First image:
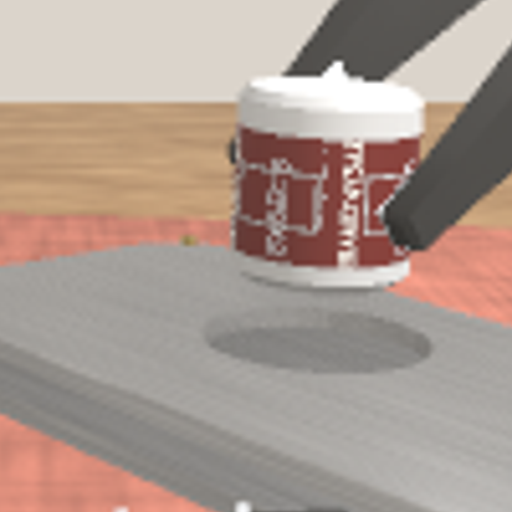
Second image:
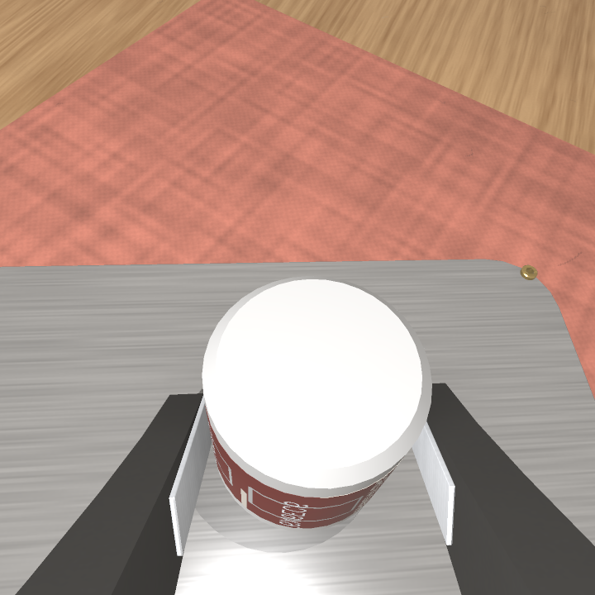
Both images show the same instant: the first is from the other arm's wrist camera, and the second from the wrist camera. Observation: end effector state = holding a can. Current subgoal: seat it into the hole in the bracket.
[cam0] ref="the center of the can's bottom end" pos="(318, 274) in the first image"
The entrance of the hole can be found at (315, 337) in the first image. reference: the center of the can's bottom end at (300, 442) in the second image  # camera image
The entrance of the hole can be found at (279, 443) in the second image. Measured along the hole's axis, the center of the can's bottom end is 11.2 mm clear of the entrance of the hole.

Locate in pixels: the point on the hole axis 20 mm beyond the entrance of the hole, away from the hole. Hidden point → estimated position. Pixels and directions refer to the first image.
(323, 234)
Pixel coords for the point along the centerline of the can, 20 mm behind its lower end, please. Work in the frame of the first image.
(325, 170)
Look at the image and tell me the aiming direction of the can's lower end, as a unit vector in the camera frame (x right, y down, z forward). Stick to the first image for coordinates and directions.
[-0.04, 0.97, 0.23]
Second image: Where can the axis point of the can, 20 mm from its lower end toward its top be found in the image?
(309, 404)
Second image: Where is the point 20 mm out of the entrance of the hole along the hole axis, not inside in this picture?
(284, 410)
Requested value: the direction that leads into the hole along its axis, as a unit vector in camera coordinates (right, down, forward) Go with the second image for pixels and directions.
[-0.08, 0.54, 0.84]
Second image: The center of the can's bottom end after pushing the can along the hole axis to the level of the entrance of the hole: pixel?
(296, 458)
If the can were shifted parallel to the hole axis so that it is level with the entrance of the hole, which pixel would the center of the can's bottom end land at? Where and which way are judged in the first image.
(314, 330)
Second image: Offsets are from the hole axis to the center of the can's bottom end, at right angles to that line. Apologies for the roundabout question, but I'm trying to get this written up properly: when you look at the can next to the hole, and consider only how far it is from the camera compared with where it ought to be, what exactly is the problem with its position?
It's too close to the camera
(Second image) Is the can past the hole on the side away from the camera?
No
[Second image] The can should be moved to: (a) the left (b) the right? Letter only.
a
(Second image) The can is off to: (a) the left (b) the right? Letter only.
b
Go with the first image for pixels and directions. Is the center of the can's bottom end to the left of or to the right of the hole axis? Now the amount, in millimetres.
0.4 mm left
